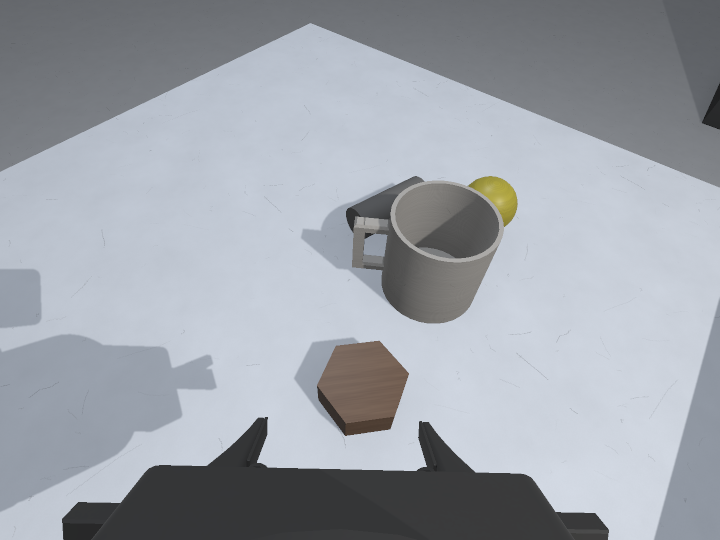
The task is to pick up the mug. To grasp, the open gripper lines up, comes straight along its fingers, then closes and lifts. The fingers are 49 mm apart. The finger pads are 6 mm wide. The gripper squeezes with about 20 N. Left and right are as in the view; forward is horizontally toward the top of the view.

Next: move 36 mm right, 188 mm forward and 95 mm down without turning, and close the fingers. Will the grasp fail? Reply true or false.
false

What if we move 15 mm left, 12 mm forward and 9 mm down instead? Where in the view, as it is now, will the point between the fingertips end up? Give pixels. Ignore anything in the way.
(301, 400)

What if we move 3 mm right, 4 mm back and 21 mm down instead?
(350, 456)
